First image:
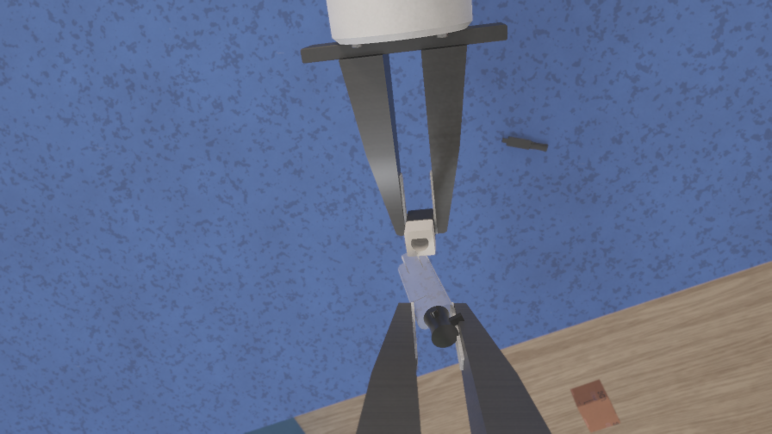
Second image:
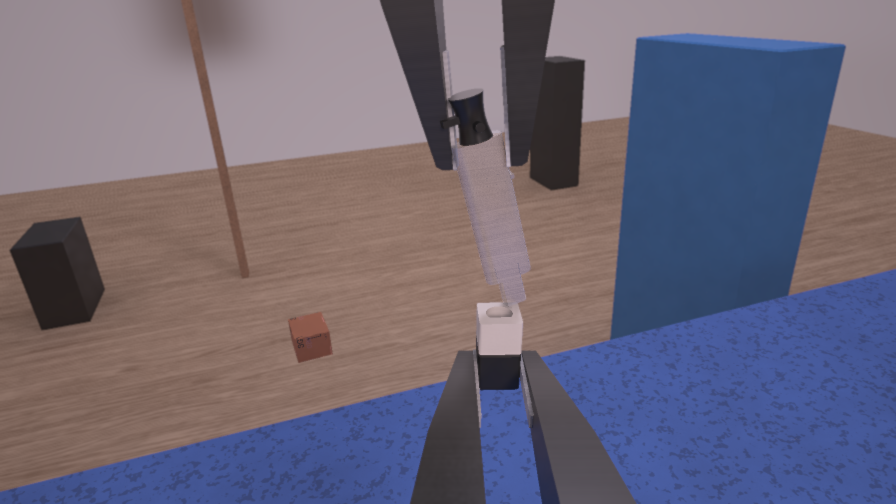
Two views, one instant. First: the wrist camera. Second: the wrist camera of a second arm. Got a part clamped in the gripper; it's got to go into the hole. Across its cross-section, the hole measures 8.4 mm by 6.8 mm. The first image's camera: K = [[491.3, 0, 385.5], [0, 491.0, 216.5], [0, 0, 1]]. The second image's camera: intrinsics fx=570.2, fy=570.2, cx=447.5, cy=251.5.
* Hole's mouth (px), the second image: (499, 313)
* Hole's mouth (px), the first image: (419, 243)

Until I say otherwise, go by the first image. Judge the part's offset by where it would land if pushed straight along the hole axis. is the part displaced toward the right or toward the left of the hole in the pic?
toward the left
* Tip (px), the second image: (514, 300)
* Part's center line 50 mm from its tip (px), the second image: (479, 154)
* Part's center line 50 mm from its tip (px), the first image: (433, 310)
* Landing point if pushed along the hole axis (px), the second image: (514, 304)
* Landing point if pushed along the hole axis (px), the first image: (409, 254)

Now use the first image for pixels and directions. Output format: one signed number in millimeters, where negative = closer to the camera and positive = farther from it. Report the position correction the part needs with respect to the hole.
-6.5

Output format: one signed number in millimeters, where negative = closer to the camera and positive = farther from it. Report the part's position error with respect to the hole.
6.5
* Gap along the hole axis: 1.3 mm
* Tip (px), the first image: (409, 255)

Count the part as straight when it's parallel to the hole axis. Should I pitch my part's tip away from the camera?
No.

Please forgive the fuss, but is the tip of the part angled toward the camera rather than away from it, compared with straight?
No
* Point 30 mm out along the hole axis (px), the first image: (416, 277)

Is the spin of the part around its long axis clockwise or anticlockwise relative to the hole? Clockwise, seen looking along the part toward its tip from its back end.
Anticlockwise

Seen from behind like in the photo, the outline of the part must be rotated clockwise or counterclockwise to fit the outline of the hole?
clockwise

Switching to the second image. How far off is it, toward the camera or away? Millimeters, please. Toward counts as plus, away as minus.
-6.2 mm

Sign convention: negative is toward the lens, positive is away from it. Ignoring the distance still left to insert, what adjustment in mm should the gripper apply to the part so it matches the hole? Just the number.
-6.2
